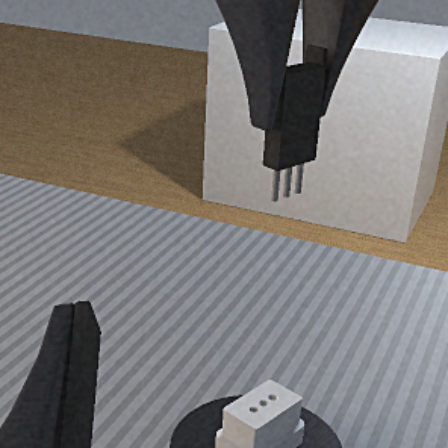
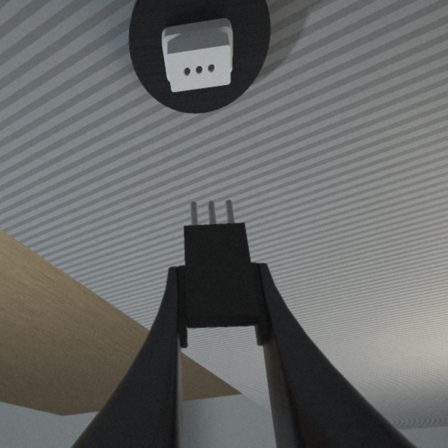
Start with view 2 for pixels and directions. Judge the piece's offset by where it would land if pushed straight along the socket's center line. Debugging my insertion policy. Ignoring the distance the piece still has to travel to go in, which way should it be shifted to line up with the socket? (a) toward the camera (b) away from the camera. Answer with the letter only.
b
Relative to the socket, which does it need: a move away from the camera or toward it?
away
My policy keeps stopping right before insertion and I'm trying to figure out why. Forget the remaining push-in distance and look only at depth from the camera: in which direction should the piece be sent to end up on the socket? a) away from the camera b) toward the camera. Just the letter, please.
a
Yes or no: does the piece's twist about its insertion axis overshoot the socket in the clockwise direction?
Yes
